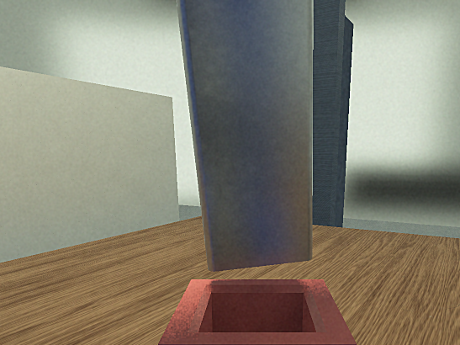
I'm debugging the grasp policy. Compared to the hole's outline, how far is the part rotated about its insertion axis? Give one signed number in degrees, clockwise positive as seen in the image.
-8.6°

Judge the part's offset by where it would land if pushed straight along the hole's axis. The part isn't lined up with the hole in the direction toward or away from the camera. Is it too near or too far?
Too far

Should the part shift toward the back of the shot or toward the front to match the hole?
Toward the front

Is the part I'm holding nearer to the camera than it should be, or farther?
It's farther than it should be.

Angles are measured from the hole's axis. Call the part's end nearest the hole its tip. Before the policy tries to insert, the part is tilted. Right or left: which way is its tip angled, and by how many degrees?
Right, 3.2 degrees

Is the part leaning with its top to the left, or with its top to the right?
Top to the left

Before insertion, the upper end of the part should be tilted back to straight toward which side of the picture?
Right

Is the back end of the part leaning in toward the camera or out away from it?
toward

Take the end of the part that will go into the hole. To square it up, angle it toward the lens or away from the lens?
Toward the lens

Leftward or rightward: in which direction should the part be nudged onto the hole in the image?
Rightward
